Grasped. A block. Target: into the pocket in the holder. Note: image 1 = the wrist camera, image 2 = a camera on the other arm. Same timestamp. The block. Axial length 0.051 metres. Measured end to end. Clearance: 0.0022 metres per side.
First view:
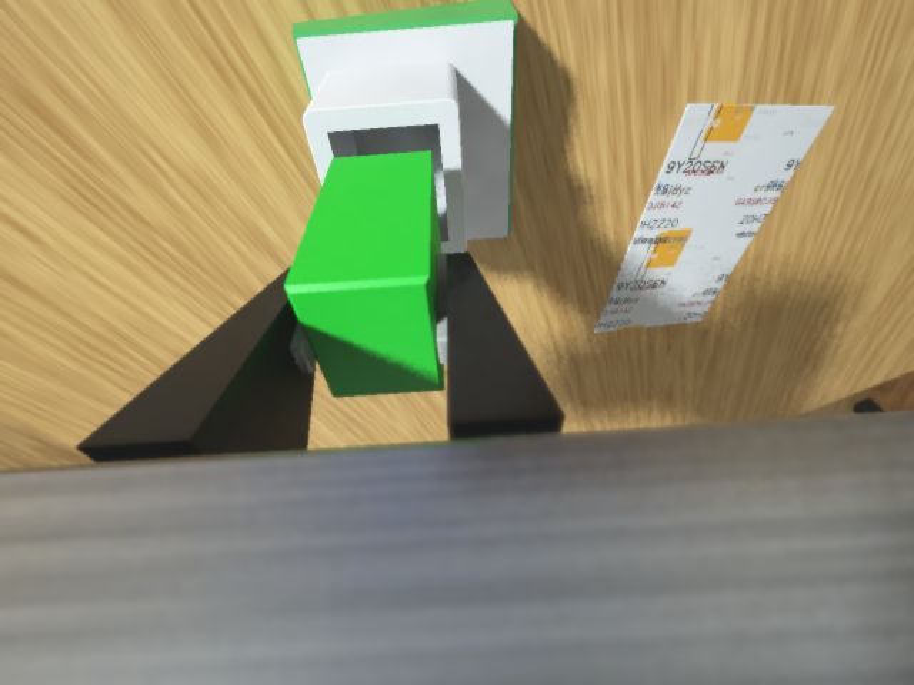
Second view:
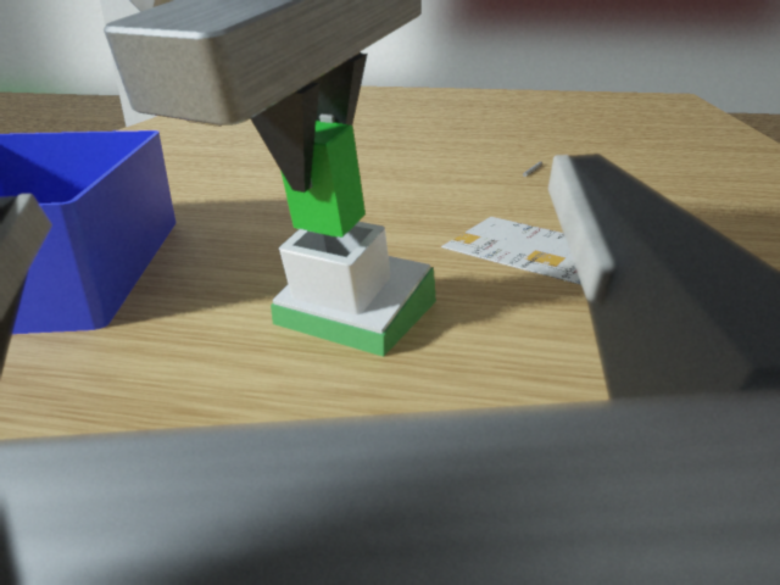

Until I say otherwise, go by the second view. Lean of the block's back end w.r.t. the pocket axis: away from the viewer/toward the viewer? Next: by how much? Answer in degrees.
Toward, 0.1 deg
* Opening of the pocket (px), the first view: (394, 192)
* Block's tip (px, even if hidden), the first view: (392, 209)
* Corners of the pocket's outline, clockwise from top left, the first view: (327, 132), (438, 123), (449, 241), (357, 248)
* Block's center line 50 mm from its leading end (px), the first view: (374, 345)
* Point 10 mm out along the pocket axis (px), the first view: (391, 210)
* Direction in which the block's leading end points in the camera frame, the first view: [-0.03, -0.72, 0.69]
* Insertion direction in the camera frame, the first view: [-0.04, -0.72, 0.69]
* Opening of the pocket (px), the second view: (332, 237)
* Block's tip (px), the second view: (330, 222)
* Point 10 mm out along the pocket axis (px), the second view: (329, 221)
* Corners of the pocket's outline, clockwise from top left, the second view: (291, 245), (320, 219), (373, 229), (346, 257)
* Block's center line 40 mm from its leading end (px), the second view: (317, 151)
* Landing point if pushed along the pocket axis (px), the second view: (333, 237)
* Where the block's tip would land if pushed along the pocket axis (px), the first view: (394, 192)
